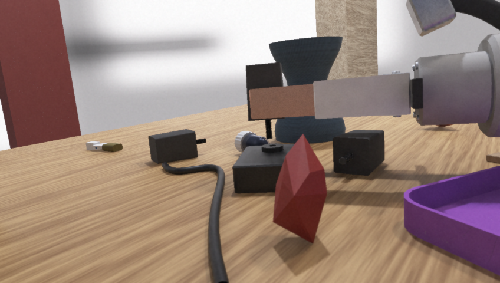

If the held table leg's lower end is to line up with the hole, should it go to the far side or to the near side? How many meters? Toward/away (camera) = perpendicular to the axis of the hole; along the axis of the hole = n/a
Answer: Hard to tell from this view: probably between 0.0120 m to the near side and 0.0070 m to the far side. A closer look or another angle would help.
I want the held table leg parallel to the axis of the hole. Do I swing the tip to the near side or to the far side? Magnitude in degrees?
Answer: far side, 3°
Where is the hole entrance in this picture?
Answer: (272, 145)
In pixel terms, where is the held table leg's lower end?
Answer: (269, 138)
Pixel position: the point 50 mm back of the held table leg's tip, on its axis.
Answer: (265, 80)
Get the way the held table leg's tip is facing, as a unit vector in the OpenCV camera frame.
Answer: [0.08, 0.99, 0.13]
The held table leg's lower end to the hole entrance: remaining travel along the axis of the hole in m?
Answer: 0.0064 m
